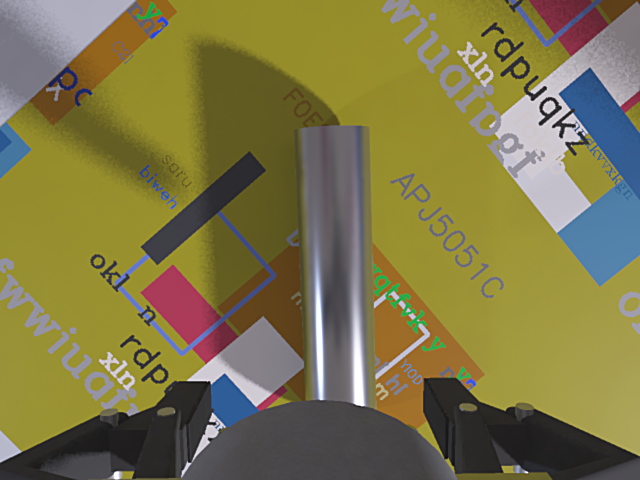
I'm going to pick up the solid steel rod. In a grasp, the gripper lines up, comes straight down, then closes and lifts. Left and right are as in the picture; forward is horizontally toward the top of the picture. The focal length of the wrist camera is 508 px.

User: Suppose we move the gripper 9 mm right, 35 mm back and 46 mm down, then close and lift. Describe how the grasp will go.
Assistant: It swings in the fingers, since they grip too far from its center of mass.

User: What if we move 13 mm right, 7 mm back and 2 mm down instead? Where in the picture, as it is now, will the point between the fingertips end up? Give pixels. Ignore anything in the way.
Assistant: [355, 414]

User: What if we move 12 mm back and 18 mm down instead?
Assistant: [317, 406]

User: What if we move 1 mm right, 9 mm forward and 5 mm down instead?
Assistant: [318, 363]
